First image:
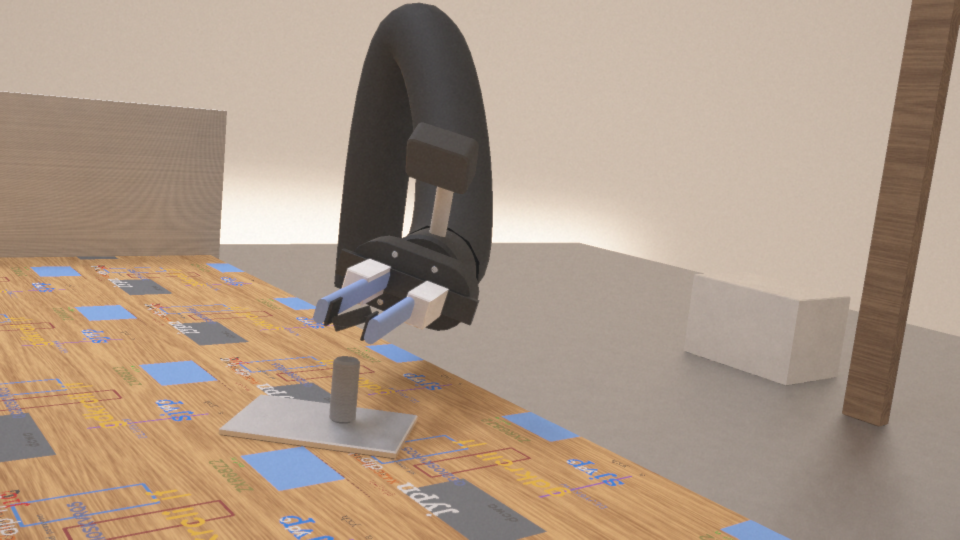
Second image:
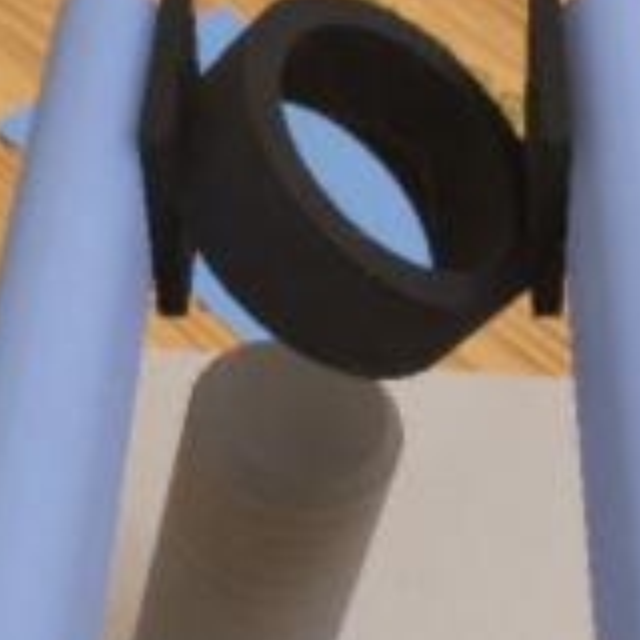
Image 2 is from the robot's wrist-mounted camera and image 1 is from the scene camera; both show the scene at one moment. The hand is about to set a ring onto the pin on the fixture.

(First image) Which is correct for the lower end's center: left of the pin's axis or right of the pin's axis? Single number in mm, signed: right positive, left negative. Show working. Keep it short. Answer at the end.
Lower end at (354, 325), pin at (346, 359)
Gap along the axis ≈ 23.1 mm
Pushed straight on, it lands at (352, 358)
Its miss has a component of 5.3 px right
Scale that way ≈ 1.51 px/mm
Offset = 5.3 / 1.51 = 3.5 mm
Final answer: 3.5

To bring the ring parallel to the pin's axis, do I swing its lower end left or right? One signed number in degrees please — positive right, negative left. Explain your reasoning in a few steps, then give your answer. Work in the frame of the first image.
Lower end at (354, 325)
10 mm back along its center line: (350, 311)
If it were straight, that would be at (356, 310)
The difference has a component of 5.9 px left
At about 1.52 px/mm, that's 5.9 / 1.52 = 3.9 mm
Its rear end leans asin(3.9 / 10) = 23° that way, so its lower end points right
Final answer: -23

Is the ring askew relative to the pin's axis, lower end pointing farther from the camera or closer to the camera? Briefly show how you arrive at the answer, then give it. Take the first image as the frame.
If it were straight, the ring would be seen about 76° from end-on
It's seen about 88° from end-on
Its rear end leans 88 - 76 = 12° farther from the camera, so its lower end points closer to the camera
Final answer: closer

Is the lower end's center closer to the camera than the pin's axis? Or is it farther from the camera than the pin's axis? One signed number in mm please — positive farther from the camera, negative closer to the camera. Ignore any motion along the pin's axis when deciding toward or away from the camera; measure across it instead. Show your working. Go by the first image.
The first image: lower end at (354, 325), pin at (346, 359)
The second image: lower end at (319, 218), pin at (300, 407)
Let g be the gap along the axis, d the offset away from the first image's camera, and s the offset to the right in the first image
s ≈ 3.5 mm
In the first image it looks 22.6 mm out along the axis: 0.96 g + 0.27 d = 22.6
In the second image it looks 13.3 mm out along the axis: 0.67 g - 0.65 d - 0.37 s = 13.3
Solving: g = 23.1 mm, d = 1.4 mm
Final answer: 1.4
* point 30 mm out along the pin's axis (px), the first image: (350, 315)
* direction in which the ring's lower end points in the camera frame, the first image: [0.32, 0.95, 0.01]
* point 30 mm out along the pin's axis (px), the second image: (378, 134)
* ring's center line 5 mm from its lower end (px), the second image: (360, 180)
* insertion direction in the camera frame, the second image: [-0.20, 0.75, 0.62]
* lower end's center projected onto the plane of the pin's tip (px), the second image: (263, 424)
